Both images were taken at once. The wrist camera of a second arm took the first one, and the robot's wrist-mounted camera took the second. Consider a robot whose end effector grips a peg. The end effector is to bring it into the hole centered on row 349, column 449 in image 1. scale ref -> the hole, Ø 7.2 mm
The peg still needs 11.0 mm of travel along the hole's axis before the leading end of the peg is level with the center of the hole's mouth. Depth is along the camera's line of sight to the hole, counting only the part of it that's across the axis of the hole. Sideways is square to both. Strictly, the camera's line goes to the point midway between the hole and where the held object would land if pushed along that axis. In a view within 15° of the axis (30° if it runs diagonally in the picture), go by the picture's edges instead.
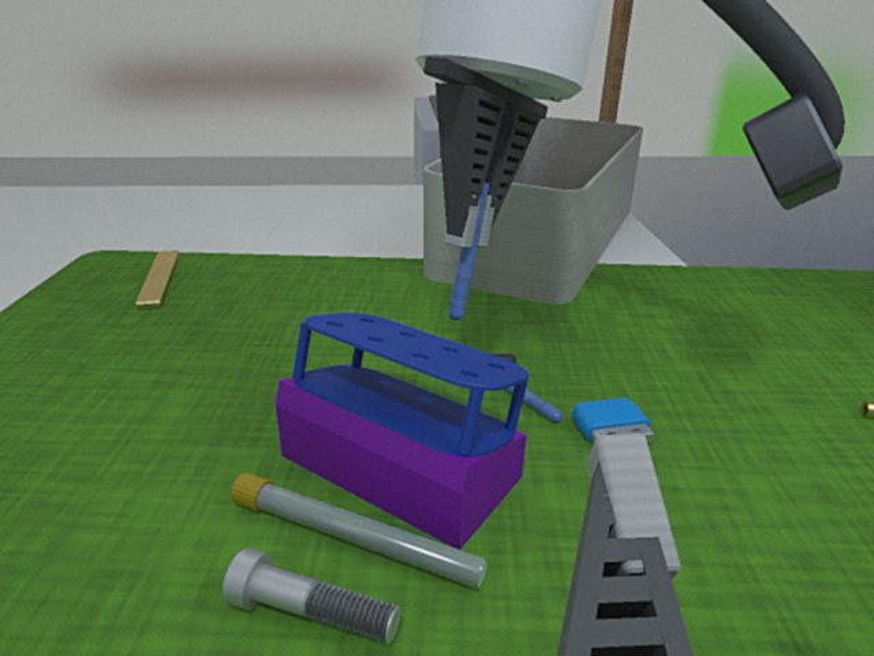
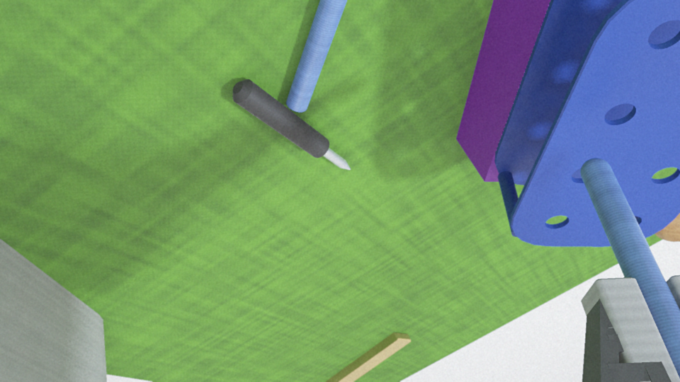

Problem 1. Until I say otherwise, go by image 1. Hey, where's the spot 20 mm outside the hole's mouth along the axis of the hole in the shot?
(459, 303)
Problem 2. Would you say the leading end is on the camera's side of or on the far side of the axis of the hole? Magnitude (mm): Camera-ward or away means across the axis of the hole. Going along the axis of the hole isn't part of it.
Far side, 10 mm
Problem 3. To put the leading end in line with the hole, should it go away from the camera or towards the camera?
Towards
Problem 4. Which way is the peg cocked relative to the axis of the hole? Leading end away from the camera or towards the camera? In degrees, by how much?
Away, 2°
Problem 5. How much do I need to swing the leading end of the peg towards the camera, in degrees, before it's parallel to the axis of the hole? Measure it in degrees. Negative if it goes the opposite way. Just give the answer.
2
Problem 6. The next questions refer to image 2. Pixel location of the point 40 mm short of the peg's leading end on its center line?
(661, 316)
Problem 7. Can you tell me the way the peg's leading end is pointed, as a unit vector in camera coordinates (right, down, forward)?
[-0.04, -0.78, 0.62]
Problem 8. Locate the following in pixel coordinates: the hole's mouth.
(620, 114)
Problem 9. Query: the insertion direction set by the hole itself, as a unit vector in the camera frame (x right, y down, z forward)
[0.00, -0.78, 0.62]
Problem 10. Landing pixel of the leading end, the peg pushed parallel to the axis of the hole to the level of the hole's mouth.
(578, 129)
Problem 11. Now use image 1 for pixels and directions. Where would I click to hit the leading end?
(455, 320)
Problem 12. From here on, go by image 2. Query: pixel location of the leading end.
(591, 161)
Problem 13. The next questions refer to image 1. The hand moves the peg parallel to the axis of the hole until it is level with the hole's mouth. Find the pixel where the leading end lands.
(450, 344)
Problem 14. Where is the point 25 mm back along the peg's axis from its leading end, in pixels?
(465, 263)
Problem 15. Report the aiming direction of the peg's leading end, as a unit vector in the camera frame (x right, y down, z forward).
[-0.18, 0.95, 0.25]
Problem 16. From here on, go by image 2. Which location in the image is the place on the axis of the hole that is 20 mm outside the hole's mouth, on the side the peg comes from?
(650, 177)
